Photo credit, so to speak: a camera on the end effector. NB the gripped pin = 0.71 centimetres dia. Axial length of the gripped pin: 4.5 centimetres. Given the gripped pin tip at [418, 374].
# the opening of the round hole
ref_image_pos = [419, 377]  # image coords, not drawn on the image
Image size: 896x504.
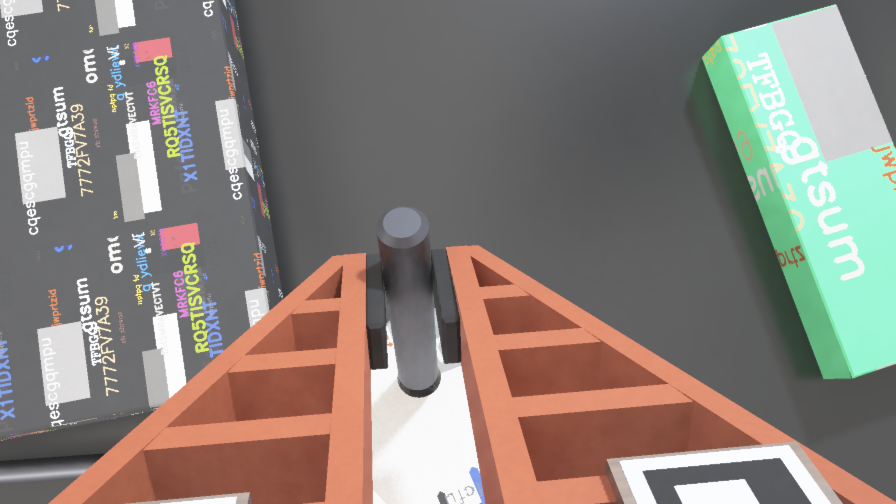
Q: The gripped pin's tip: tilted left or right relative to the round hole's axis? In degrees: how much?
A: 1° right
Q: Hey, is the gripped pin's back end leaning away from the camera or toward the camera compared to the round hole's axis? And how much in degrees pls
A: 3° away
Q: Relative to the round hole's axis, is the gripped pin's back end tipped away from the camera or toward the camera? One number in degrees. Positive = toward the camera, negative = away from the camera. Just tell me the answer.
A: -3
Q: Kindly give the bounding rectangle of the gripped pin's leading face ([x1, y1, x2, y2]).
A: [404, 361, 432, 387]
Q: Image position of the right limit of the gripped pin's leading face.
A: [432, 373]
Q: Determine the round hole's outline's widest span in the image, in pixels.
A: 44
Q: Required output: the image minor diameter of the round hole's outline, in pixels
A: 41
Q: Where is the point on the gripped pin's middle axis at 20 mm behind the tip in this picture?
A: [412, 317]
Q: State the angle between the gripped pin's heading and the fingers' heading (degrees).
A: 62
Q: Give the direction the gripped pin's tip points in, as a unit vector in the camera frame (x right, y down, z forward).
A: [0.02, 0.58, 0.82]
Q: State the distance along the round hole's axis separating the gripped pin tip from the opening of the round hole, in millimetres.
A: 2.6
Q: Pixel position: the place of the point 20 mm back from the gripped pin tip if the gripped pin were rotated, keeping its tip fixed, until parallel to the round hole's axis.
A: [414, 323]
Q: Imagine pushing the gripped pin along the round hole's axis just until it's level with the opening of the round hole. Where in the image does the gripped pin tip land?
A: [418, 380]
